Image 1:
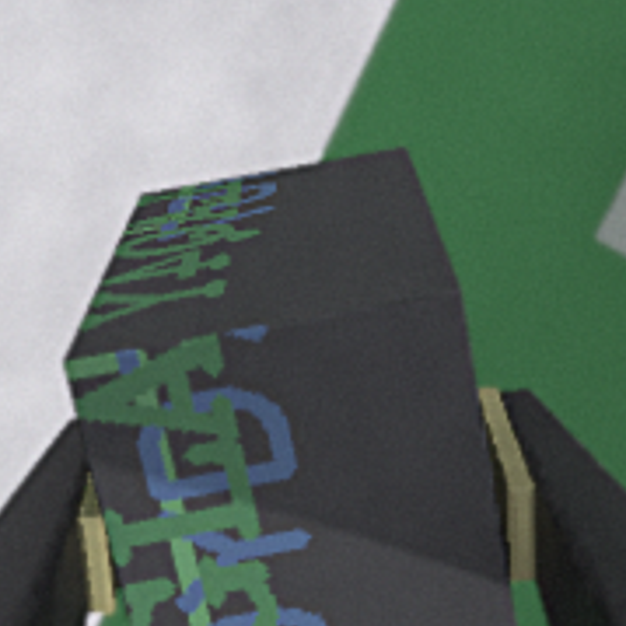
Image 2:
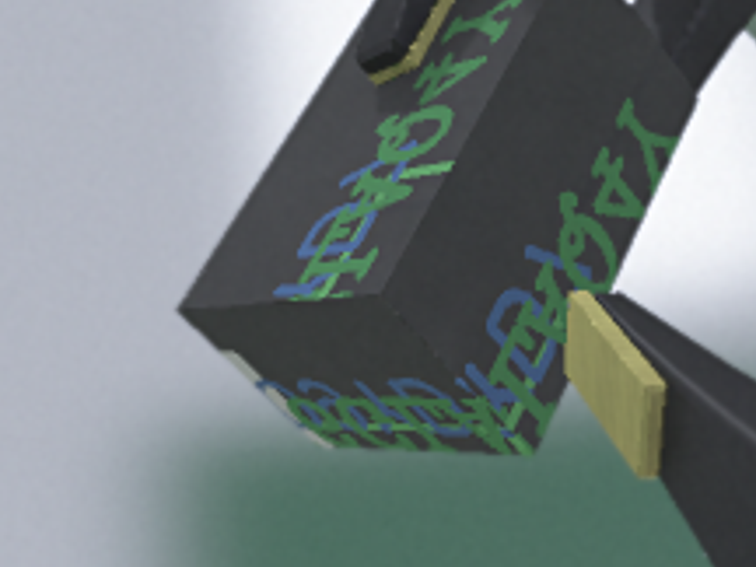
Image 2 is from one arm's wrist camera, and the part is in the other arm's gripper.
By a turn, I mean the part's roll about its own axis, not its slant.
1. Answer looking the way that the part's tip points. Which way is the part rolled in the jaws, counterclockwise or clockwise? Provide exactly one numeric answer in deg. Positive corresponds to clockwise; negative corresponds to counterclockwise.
-8

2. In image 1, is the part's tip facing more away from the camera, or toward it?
away

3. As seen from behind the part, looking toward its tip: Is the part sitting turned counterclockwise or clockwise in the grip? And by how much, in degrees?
counterclockwise, 8 deg
